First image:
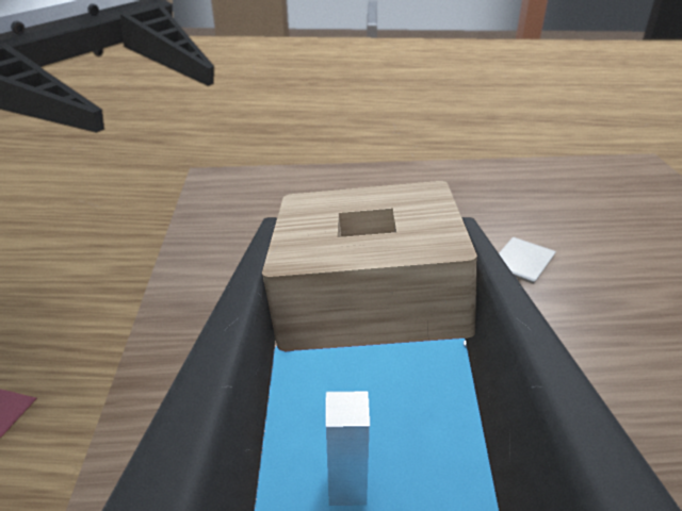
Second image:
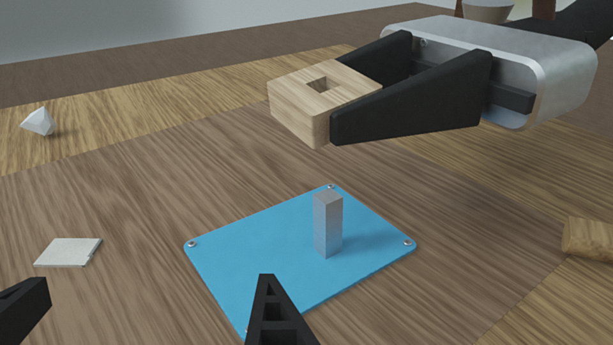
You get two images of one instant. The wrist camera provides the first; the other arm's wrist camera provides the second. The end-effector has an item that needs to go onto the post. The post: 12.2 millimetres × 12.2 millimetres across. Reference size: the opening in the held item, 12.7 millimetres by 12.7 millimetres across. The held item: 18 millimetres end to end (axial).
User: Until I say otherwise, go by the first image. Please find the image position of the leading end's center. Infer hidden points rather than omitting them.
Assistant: (372, 291)
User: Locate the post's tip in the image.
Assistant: (347, 408)
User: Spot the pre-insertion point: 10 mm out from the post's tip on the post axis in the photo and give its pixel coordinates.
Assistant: (347, 384)
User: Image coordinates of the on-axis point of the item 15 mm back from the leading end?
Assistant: (367, 235)
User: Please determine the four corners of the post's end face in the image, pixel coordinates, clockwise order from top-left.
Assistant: (326, 392), (367, 391), (369, 425), (325, 426)
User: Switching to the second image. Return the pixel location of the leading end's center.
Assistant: (324, 116)
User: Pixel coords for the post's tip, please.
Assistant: (327, 195)
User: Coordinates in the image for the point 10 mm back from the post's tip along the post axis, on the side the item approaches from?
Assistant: (327, 180)
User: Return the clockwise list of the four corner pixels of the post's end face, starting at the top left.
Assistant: (312, 194), (330, 187), (343, 197), (325, 204)
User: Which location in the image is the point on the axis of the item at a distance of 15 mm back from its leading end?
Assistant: (323, 90)
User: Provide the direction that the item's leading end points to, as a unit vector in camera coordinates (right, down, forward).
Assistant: [0.07, 0.77, 0.64]
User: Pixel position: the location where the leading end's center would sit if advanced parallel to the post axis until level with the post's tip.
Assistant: (324, 189)
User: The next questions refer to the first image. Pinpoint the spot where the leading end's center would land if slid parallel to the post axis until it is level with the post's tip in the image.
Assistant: (368, 414)
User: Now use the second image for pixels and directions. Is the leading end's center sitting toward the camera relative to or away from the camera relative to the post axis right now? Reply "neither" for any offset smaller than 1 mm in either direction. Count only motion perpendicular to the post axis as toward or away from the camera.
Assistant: Away
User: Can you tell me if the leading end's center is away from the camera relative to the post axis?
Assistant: Yes
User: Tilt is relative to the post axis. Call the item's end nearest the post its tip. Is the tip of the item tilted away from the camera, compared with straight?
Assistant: Yes
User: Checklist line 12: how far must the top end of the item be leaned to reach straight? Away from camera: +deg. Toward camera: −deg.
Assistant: 8°
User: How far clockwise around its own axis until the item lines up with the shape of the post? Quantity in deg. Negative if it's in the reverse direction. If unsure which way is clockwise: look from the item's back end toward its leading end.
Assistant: -1
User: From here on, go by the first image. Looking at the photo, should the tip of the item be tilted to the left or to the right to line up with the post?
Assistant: To the left.
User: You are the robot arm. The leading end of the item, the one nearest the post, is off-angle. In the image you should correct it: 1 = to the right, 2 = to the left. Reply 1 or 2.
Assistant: 2
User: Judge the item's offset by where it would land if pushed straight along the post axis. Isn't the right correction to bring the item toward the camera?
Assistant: No
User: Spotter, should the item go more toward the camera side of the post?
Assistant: No
